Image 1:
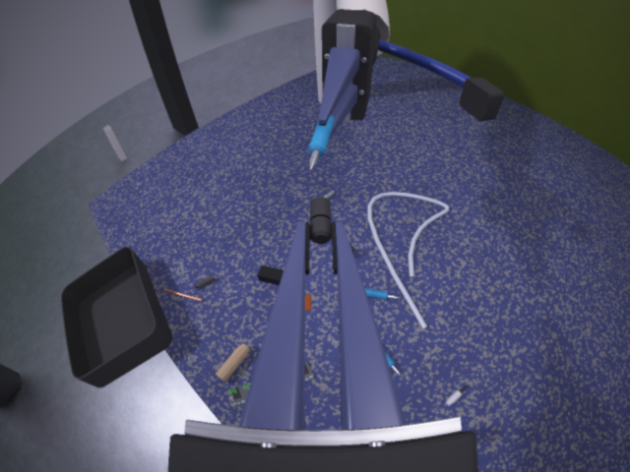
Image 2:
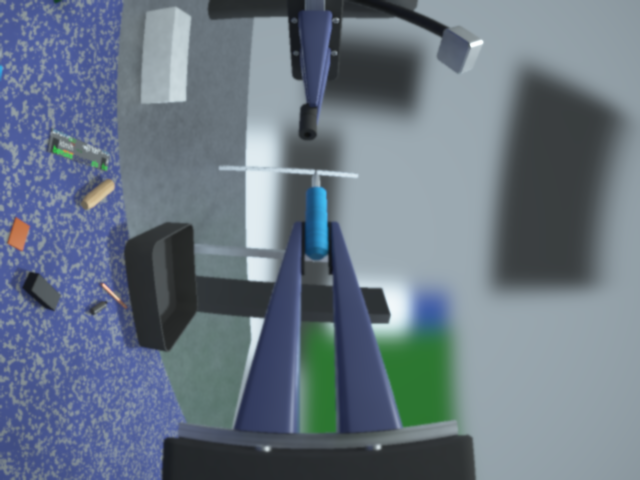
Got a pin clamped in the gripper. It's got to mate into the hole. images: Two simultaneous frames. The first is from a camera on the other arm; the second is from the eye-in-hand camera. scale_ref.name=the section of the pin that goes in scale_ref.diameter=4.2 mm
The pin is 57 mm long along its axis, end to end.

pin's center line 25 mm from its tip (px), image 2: [316, 203]
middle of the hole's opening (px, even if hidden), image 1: [320, 203]
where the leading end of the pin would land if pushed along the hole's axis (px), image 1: [310, 197]
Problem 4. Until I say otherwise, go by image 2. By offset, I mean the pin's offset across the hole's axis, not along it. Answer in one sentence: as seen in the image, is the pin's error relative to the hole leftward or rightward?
Its error is rightward.
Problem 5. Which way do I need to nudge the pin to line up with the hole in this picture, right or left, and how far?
Left, 5 mm
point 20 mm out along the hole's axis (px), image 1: [319, 178]
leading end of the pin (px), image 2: [315, 170]
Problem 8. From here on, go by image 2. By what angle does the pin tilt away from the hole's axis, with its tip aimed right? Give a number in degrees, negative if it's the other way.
0
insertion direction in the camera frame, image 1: [0.00, 0.81, -0.59]
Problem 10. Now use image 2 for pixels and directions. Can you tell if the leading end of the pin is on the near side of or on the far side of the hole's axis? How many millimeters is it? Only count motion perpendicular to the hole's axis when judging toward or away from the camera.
far side, 5 mm
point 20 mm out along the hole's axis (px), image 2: [306, 161]
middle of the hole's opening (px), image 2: [307, 134]
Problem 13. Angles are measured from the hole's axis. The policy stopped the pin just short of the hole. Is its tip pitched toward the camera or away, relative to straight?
Its tip is pitched away from the camera.
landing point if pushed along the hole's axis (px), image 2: [316, 140]
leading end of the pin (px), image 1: [310, 169]
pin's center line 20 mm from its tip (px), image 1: [317, 148]
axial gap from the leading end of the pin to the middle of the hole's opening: 22 mm
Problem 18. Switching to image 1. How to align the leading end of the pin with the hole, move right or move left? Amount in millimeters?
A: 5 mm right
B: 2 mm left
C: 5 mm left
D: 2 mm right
A
